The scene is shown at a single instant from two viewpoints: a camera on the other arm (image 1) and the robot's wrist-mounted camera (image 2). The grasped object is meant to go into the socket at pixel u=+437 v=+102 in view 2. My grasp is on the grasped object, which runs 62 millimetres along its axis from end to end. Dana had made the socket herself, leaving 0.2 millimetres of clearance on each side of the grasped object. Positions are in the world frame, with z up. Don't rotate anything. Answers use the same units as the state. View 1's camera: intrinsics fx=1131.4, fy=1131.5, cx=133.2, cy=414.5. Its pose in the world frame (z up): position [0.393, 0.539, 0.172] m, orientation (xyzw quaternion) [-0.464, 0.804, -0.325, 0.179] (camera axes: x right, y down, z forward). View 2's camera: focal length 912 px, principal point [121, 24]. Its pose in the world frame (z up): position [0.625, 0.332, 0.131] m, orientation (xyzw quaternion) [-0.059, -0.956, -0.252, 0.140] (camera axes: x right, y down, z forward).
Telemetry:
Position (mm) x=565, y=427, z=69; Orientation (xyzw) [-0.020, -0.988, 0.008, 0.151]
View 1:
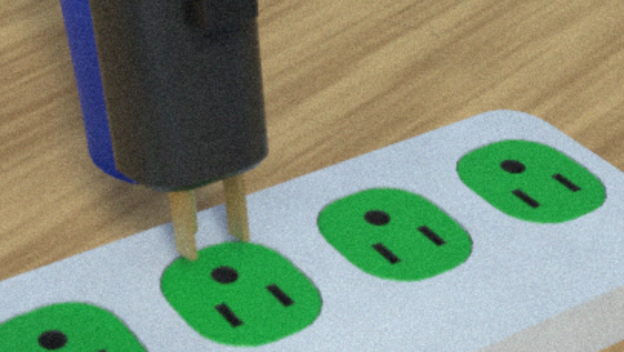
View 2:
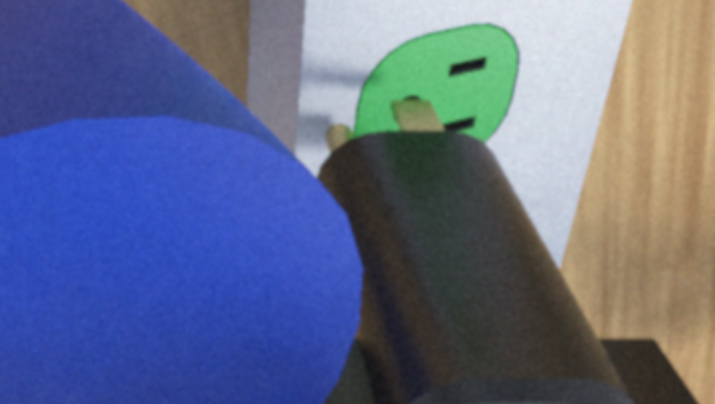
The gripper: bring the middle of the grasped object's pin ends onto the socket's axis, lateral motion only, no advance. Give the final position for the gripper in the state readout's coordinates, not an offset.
x=550, y=427, z=69
